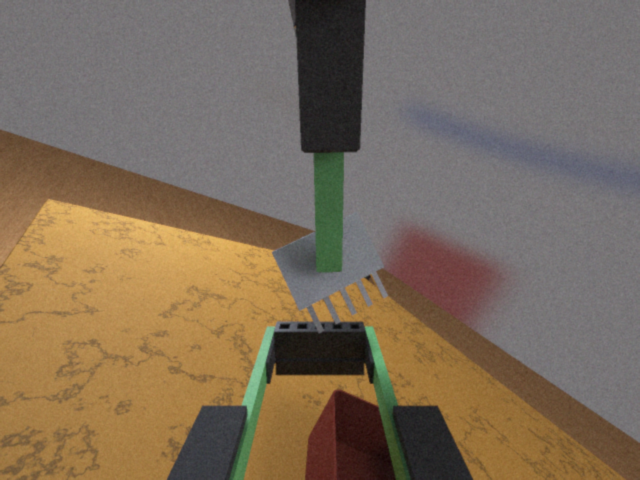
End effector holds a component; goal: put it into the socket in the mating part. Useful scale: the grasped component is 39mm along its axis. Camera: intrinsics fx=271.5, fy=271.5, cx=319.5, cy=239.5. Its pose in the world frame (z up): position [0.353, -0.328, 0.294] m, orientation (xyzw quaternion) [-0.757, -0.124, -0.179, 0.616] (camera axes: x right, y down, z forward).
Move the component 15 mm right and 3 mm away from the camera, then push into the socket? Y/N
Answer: No. That move goes the wrong way. Tilt the component's back end 27° right and 15° towards the camera, pivoting on its leading end. Twist it 12° clockwise, as seen from its back end. Shift the component 15 mm left and 3 mm away from the camera. Then guide it straight in.

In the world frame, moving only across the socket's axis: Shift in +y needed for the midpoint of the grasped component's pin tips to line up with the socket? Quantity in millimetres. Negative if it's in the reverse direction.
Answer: +4

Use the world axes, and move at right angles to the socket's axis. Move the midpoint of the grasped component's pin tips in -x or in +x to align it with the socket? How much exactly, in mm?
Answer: -x, 13 mm

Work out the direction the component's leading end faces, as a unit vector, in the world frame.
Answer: [0.76, -0.26, -0.60]

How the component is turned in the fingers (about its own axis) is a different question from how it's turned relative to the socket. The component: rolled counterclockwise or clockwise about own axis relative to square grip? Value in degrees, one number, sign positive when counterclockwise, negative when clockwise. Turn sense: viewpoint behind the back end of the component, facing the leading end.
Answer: +19

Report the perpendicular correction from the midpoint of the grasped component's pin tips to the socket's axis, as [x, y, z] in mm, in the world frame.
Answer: [-13.3, 4.0, -6.2]

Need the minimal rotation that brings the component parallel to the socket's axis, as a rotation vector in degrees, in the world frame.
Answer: [15, 26, 7]

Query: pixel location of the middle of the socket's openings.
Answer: [320, 326]

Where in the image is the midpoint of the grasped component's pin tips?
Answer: [353, 313]

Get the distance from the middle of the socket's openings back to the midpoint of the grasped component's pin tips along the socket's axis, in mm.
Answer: 8 mm

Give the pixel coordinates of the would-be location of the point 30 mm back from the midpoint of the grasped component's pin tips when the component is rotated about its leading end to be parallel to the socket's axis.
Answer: [355, 247]
